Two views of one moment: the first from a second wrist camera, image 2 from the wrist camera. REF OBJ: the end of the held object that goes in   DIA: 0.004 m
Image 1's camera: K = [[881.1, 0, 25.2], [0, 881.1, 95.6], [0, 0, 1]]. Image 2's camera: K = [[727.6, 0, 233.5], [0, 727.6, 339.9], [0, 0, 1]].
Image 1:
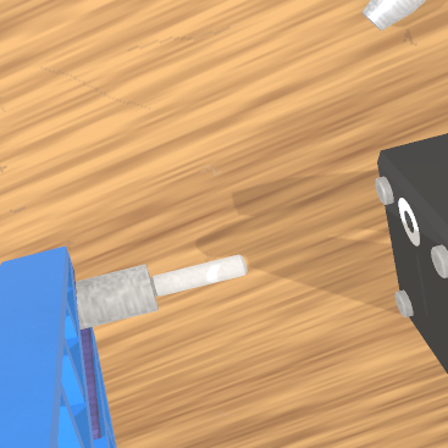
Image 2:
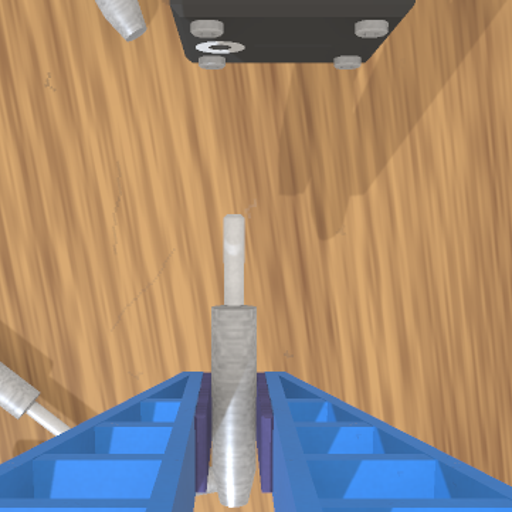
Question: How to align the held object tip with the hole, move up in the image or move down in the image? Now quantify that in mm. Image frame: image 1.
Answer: Up, 0.3 mm

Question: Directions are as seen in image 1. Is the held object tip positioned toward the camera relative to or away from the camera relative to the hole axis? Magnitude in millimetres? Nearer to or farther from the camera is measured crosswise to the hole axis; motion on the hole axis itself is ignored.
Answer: Away, 4.1 mm

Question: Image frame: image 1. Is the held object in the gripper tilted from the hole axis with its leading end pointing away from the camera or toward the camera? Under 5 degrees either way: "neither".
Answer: neither

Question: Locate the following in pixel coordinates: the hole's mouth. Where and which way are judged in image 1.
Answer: (409, 221)

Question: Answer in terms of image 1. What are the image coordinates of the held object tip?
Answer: (245, 264)

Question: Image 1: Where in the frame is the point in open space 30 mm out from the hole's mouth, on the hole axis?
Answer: (245, 262)

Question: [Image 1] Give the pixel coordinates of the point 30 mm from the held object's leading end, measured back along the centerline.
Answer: (91, 302)

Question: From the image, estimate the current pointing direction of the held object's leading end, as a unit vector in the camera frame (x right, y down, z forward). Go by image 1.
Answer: [0.96, -0.27, -0.11]

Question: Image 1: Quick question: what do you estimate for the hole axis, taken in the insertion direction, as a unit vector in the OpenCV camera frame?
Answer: [0.96, -0.27, -0.11]

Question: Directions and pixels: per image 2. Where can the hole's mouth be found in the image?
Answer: (220, 47)

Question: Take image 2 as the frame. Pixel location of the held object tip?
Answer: (234, 214)

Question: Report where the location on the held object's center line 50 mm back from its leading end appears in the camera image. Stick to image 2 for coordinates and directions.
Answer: (234, 463)

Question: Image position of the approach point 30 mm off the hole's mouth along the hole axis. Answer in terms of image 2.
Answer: (220, 215)

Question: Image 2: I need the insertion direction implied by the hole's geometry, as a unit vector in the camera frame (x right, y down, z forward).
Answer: [0.00, -0.99, -0.16]

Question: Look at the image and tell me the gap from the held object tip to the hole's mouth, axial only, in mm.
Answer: 29.8 mm

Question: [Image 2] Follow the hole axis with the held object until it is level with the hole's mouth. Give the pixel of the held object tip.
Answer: (234, 51)

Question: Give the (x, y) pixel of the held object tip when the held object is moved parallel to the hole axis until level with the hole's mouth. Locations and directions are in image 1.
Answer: (403, 224)
